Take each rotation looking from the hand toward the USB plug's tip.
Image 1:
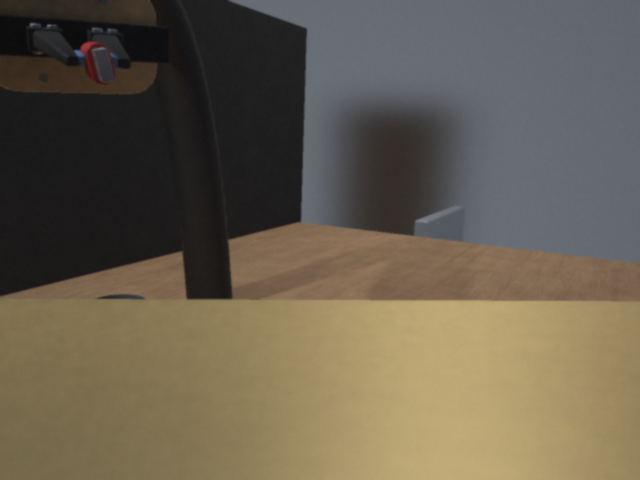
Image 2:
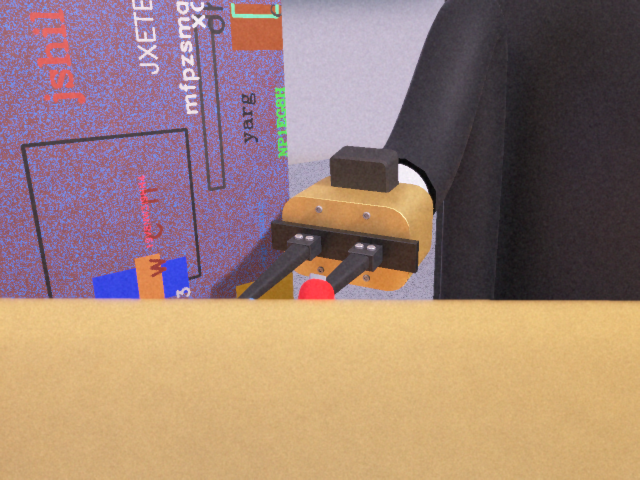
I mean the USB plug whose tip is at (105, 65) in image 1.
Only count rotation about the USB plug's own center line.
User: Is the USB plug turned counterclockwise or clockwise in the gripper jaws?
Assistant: Clockwise
